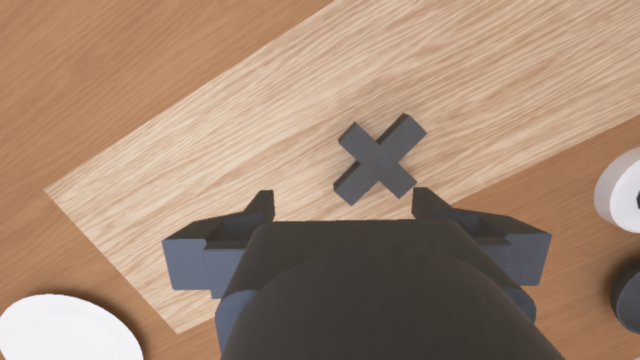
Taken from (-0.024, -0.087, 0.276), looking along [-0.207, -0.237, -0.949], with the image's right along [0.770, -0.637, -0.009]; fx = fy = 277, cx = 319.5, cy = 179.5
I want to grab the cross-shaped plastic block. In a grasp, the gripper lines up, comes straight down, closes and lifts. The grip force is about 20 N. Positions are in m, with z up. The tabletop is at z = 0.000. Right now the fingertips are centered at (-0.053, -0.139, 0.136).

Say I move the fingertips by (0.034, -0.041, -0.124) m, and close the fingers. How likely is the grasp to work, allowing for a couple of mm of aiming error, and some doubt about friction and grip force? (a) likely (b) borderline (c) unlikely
b

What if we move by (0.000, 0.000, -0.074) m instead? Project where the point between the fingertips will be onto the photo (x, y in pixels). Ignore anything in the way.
(336, 165)

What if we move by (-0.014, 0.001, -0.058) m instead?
(322, 181)
